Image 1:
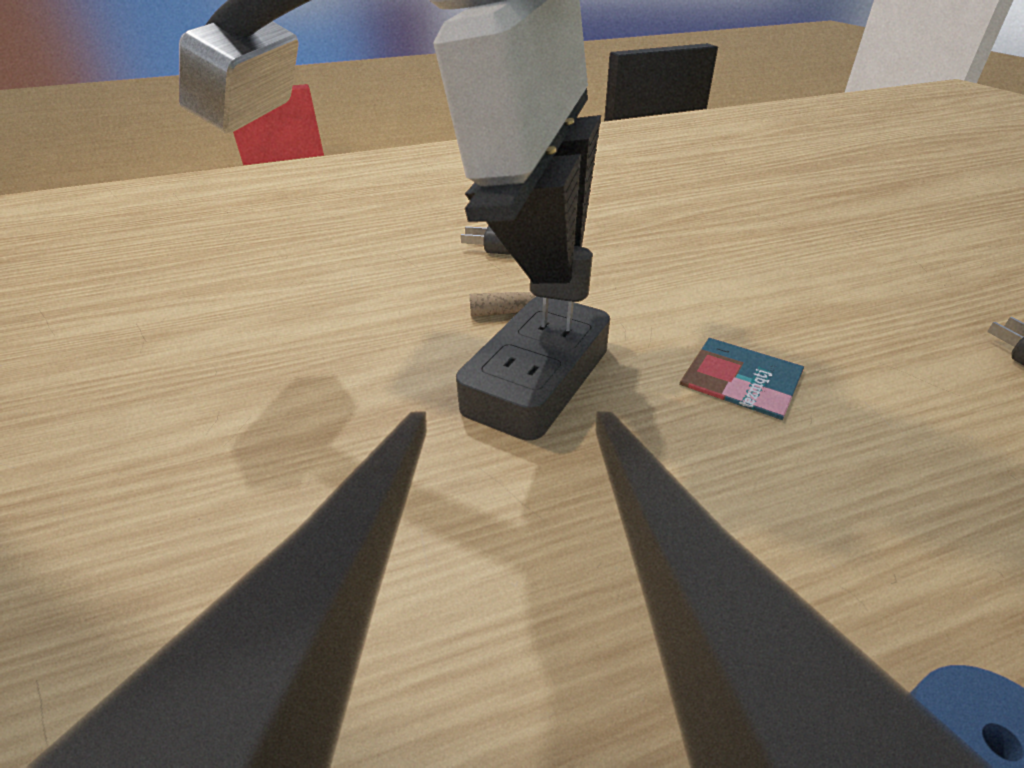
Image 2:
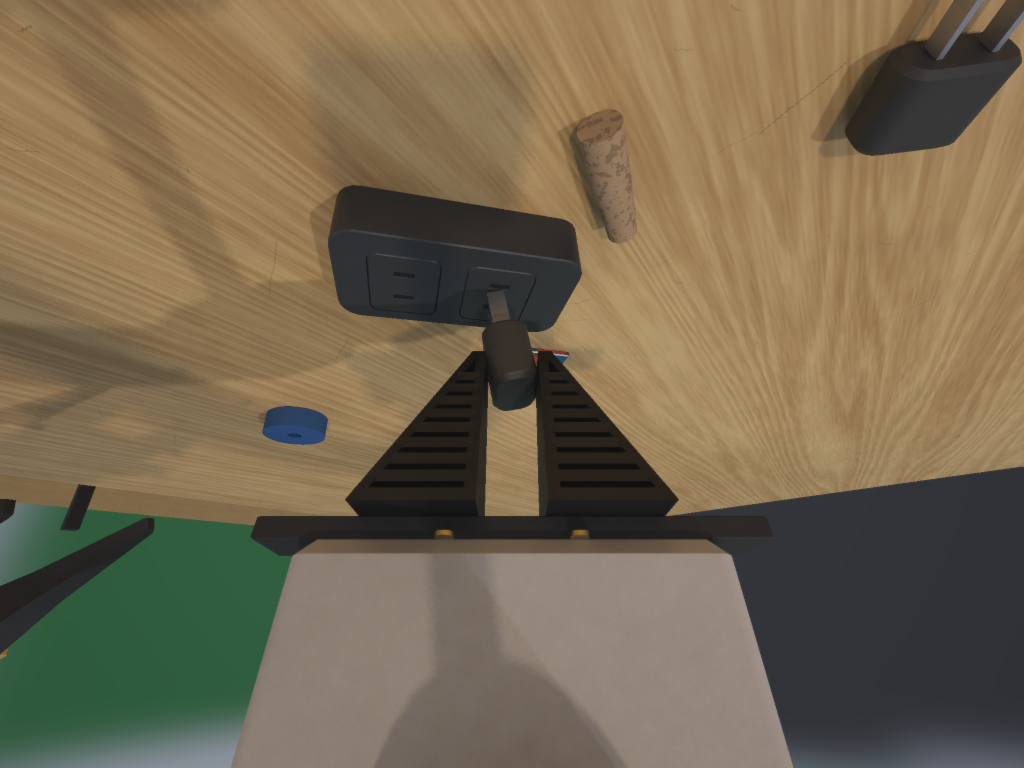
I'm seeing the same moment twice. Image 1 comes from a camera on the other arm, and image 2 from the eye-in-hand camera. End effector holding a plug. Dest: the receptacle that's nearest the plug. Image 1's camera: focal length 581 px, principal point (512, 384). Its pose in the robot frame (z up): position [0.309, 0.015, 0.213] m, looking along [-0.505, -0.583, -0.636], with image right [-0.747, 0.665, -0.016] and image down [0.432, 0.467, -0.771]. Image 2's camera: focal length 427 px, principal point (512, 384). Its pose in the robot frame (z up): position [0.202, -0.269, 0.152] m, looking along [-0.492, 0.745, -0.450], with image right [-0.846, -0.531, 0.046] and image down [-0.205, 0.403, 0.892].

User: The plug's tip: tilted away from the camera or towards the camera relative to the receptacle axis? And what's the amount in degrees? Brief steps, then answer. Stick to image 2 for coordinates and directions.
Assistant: Tip at (495, 302)
30 mm back along its center line: (510, 369)
If it were straight, that would be at (498, 370)
The difference has a component of 0.1 px away from the camera
At about 1.34 px/mm, that's 0.1 / 1.34 = 0.1 mm
Its tail end leans asin(0.1 / 30) = 0° that way
Answer: 0°
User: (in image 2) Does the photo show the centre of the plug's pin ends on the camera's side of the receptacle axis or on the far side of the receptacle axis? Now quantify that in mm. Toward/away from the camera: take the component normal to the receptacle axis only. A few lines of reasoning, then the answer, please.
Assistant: Image 2: tip at (495, 302), receptacle at (495, 297)
Image 1: tip at (556, 327), receptacle at (554, 329)
Let g be the gap along the axis, d the offset away from image 2's camera, and s the offset to the right in image 2
s ≈ -0.1 mm
In image 2 it looks 1.8 mm out along the axis: 0.79 g + 0.62 d = 1.8
In image 1 it looks 0.8 mm across the axis (right is positive): 0.98 d + 0.22 s = 0.8
Solving: g = 1.6 mm, d = 0.8 mm
Answer: Far side, 0.8 mm
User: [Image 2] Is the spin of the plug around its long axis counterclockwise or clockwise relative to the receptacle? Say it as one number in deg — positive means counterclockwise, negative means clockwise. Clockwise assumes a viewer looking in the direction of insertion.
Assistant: 13
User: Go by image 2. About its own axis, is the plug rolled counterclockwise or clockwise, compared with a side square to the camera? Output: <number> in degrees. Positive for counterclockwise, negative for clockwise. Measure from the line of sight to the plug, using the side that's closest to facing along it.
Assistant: -6
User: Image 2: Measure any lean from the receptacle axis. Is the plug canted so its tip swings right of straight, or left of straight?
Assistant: Left
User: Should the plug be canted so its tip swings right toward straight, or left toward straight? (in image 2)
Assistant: Right
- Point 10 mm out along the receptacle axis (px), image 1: (555, 312)
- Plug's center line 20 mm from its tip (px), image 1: (559, 290)
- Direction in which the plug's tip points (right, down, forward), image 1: [-0.03, 0.85, 0.52]
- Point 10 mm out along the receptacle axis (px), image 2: (496, 319)
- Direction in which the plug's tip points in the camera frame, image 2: [-0.19, -0.88, 0.44]
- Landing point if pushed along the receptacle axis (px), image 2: (495, 299)
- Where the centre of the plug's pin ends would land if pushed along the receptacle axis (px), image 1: (556, 329)
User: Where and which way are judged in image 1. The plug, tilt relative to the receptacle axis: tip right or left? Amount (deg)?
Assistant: Left, 2°
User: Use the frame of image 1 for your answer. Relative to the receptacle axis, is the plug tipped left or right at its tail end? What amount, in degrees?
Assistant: Right, 2°
